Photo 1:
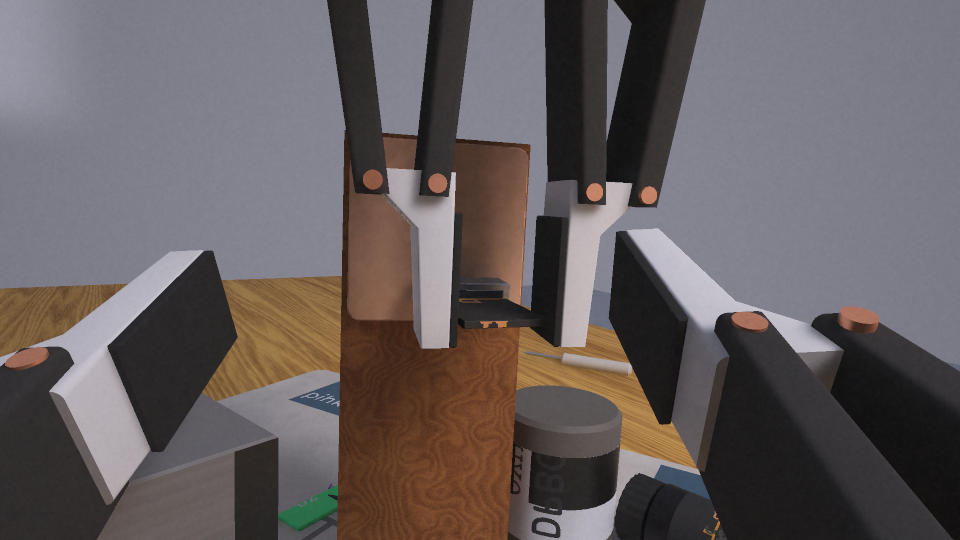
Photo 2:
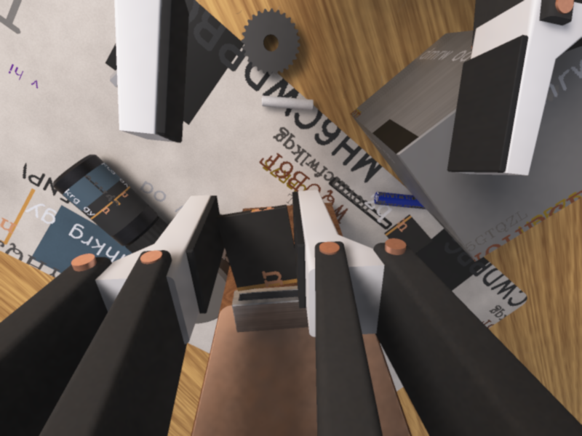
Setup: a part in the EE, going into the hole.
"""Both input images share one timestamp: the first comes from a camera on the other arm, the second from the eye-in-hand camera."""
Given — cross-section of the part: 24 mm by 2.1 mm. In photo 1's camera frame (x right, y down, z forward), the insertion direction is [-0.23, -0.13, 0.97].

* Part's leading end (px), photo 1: (470, 301)
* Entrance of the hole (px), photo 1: (464, 296)
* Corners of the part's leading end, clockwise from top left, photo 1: (434, 298), (505, 298), (504, 304), (433, 305)
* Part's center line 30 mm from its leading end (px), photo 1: (504, 322)
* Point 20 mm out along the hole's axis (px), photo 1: (478, 308)
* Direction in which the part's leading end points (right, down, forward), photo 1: [-0.32, -0.13, 0.94]
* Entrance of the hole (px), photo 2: (273, 294)
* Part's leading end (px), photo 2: (269, 285)
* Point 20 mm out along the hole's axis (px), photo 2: (268, 250)
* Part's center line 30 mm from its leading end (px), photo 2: (252, 216)
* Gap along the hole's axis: 3.7 mm
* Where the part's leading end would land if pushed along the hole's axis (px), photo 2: (270, 292)
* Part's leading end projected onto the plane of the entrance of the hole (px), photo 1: (467, 299)

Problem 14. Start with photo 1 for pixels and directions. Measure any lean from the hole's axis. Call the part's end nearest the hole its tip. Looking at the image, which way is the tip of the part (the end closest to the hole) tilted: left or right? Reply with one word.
left

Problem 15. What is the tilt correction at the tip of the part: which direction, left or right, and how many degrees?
Right, 6°

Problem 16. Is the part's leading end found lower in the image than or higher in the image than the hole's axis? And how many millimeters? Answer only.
Lower, 1.2 mm

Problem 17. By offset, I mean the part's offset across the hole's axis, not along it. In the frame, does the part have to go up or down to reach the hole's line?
It has to go up in the frame.
